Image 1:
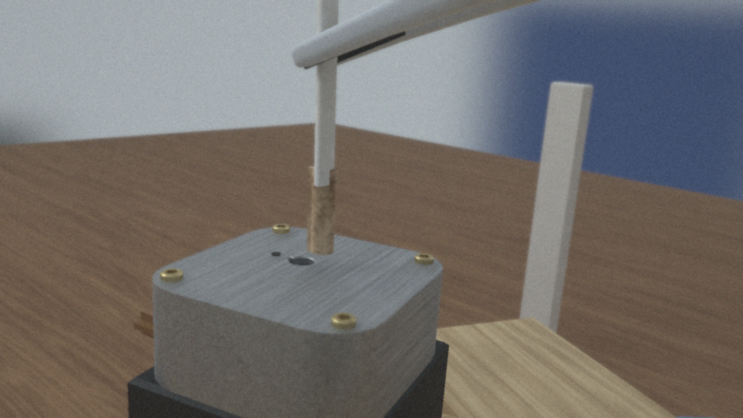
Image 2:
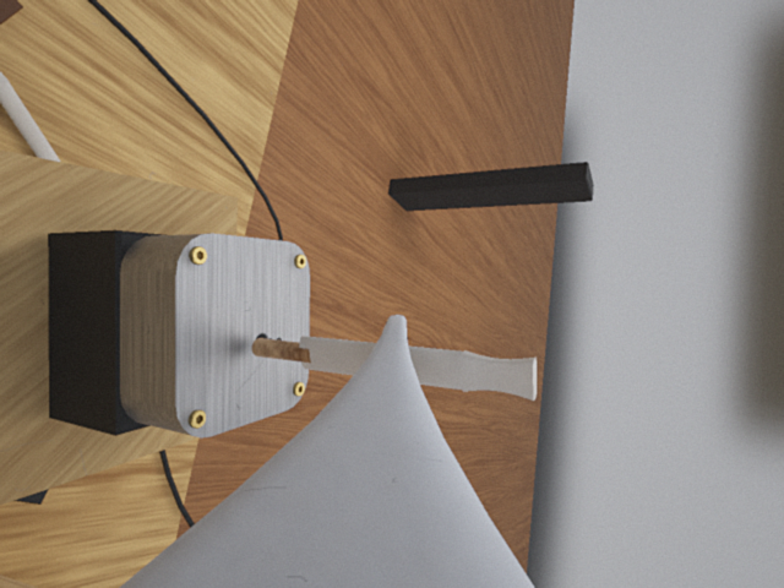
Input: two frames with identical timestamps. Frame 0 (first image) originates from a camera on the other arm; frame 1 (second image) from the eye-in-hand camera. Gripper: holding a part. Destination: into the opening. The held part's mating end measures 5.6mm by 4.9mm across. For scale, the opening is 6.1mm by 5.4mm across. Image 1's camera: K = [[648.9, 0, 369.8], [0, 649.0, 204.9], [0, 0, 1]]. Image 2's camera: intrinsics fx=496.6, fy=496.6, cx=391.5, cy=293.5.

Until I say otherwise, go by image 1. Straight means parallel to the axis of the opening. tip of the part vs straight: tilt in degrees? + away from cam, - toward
-2°
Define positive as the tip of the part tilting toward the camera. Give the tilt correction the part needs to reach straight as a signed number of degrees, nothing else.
-2
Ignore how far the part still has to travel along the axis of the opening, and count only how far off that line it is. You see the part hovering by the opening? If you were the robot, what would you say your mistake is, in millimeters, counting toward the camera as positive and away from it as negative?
+2.1 mm
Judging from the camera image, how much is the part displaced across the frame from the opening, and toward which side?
4.2 mm toward the right
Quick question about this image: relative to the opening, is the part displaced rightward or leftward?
It's displaced rightward.
